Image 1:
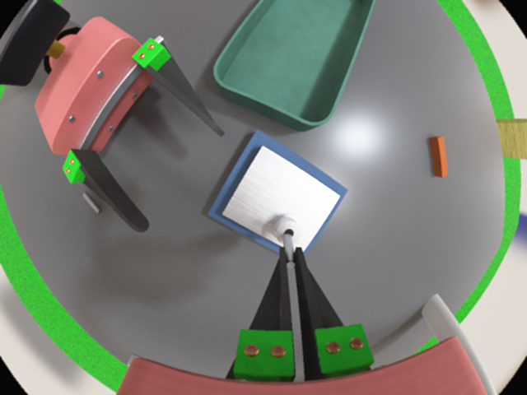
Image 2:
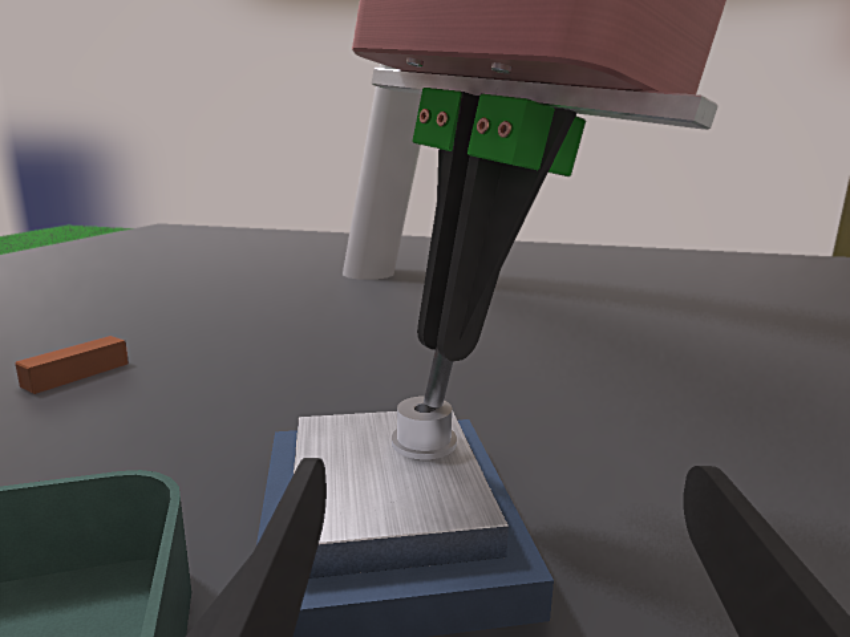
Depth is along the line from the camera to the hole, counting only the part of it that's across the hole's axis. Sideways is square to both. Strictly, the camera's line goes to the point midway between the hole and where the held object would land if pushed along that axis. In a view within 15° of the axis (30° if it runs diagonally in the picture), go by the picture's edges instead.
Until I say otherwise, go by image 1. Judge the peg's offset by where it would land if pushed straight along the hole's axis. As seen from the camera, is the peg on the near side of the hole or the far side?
far

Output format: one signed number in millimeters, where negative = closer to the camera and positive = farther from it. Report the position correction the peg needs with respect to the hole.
-1.9

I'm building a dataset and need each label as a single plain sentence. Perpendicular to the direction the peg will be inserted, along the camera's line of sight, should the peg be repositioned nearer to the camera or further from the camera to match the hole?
It should be repositioned nearer to the camera.

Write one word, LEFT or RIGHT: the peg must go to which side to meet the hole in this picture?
RIGHT

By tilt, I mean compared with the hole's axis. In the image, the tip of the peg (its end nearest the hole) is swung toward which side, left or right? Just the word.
right

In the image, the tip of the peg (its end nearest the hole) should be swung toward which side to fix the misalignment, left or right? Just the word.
left

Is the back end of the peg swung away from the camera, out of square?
Yes

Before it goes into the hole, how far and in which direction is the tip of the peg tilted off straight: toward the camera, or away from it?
4° toward the camera
